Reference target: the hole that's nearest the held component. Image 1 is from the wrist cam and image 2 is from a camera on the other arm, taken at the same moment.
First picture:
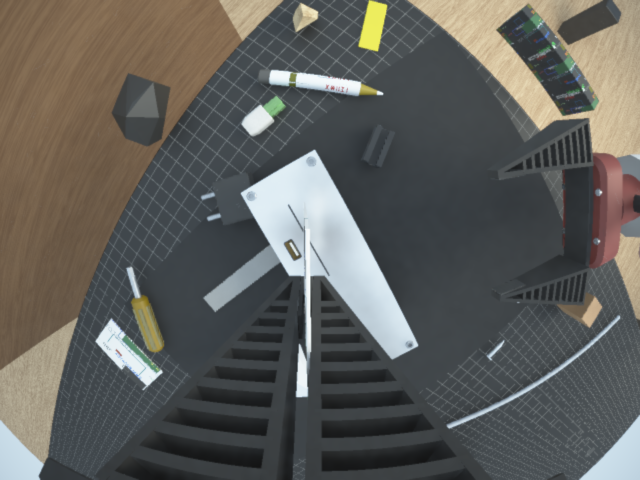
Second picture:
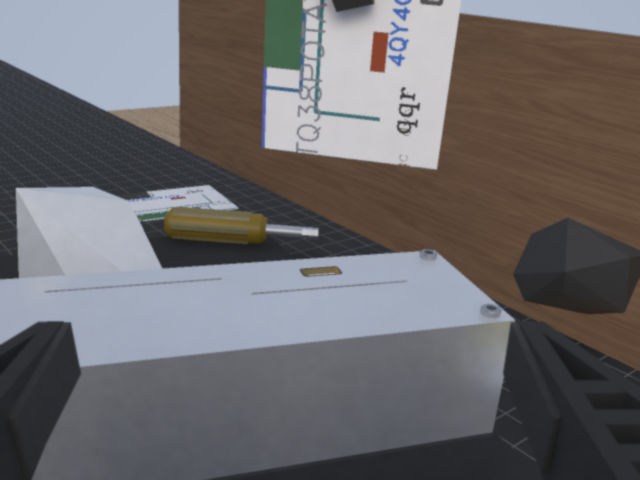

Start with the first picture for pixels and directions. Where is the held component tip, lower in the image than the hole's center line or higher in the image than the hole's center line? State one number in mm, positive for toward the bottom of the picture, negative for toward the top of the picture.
-1

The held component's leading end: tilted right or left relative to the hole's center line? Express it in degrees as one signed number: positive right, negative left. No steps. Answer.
-3.4

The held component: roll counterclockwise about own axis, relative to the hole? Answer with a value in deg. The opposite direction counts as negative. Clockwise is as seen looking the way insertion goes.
-29.2
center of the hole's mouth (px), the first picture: (309, 241)
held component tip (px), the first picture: (304, 255)
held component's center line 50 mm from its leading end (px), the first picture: (306, 291)
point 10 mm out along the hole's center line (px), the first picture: (308, 244)
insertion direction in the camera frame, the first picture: [0.00, -0.19, 0.98]
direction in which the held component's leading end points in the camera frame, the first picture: [-0.06, -0.19, 0.98]
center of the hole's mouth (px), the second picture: (332, 287)
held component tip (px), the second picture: (347, 158)
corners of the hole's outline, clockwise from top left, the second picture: (254, 292), (404, 280), (405, 282), (255, 294)
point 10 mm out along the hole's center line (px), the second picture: (334, 259)
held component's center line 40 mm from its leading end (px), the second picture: (359, 21)
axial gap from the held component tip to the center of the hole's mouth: 44 mm
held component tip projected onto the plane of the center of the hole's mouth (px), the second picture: (336, 286)
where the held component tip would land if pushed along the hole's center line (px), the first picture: (307, 239)
